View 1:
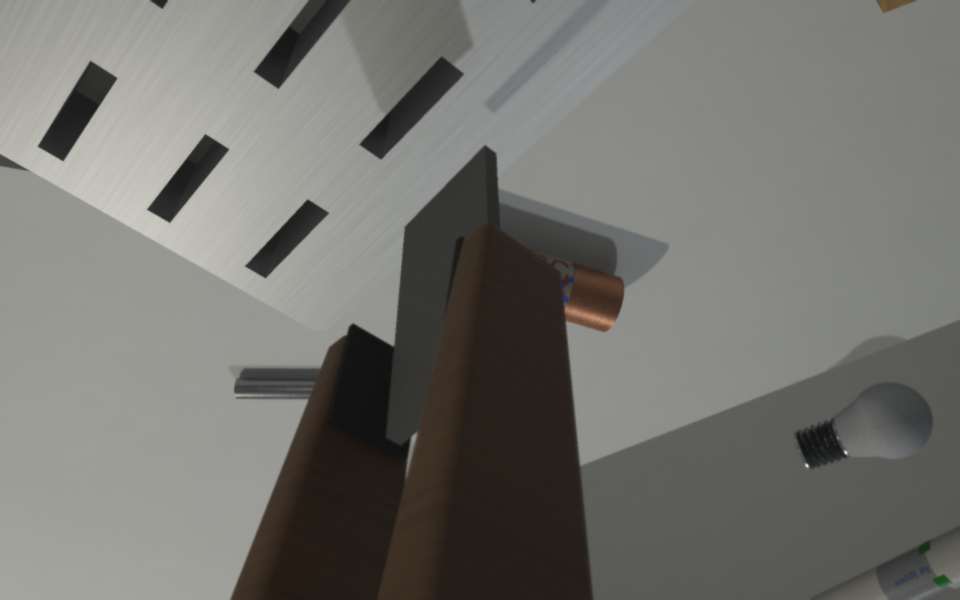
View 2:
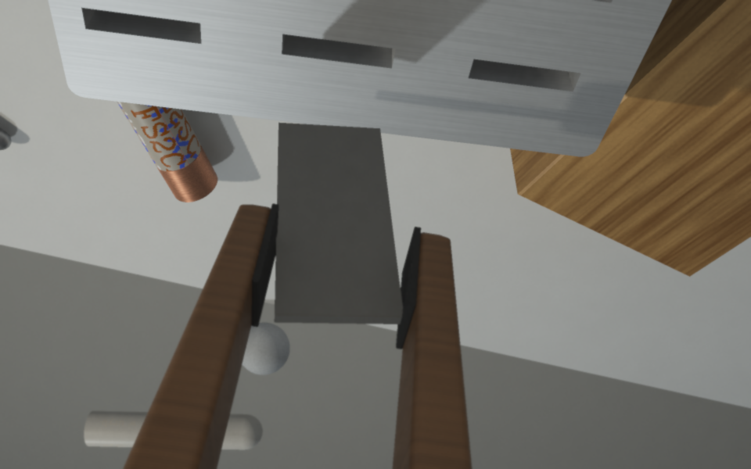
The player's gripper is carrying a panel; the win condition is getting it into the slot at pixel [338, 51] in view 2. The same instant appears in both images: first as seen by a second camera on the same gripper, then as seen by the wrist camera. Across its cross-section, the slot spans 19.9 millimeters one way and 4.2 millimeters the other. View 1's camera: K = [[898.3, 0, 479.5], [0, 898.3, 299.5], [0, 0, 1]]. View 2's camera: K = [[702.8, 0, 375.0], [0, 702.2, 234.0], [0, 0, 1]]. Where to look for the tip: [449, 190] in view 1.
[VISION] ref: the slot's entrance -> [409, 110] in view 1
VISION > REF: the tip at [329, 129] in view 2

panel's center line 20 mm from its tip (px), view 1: [446, 279]
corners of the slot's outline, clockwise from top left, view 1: [441, 56], [464, 74], [381, 159], [358, 144]
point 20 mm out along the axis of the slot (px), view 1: [394, 195]
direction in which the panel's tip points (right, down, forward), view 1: [-0.01, -0.65, 0.76]
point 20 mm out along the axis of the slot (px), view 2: [331, 123]
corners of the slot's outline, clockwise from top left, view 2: [282, 33], [395, 48], [391, 68], [281, 54]
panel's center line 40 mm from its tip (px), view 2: [339, 317]
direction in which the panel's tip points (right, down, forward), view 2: [-0.08, -0.75, 0.66]
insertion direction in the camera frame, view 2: [0.02, -0.75, 0.66]
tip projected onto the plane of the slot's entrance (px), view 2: [333, 90]
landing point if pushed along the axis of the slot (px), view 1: [454, 144]
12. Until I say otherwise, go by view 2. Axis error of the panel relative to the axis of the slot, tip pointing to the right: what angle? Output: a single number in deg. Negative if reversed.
-5.4
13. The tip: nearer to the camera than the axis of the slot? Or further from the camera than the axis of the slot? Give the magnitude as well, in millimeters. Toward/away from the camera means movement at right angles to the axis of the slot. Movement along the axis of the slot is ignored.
further, 8.5 mm
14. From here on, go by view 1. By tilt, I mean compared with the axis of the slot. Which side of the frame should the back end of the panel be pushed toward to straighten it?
Left
